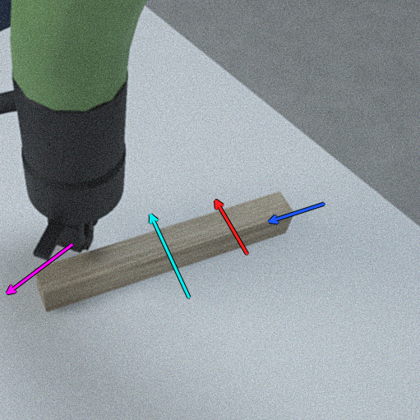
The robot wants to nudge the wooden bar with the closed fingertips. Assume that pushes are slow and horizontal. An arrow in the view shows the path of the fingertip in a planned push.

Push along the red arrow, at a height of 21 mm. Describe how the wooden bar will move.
It slides, and turns counterclockwise by about 25° (seen from above).

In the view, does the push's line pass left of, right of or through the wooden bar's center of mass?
Right of it

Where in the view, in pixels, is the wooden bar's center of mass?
(166, 249)

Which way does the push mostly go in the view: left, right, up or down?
up

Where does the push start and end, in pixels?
From (246, 253) to (216, 201)
